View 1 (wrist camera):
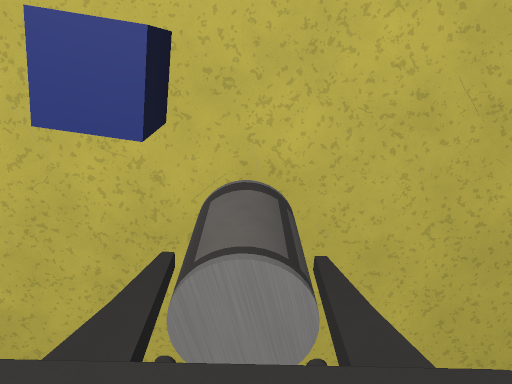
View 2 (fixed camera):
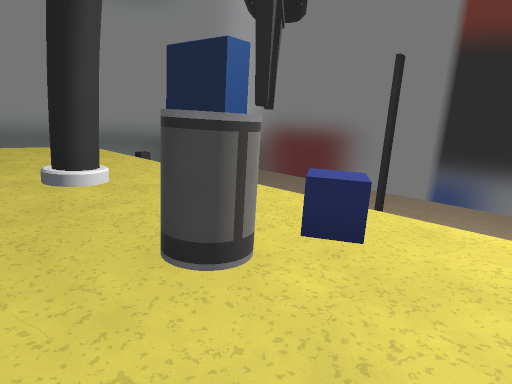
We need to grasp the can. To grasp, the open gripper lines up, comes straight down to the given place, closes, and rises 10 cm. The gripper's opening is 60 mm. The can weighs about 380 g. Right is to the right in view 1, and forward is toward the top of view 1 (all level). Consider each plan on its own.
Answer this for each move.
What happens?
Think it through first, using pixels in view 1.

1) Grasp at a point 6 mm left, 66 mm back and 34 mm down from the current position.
Open fingertips: (185, 326) and (288, 329)
Their height above the table: 81 mm
Way in: a finger hits the can at (294, 363).
Answer: A finger hits the can on the way in.

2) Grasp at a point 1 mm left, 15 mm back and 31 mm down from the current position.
Open fingertips: (186, 251) and (300, 255)
Their height above the table: 84 mm
Way in: a finger hits the can at (309, 289).
Answer: A finger hits the can on the way in.
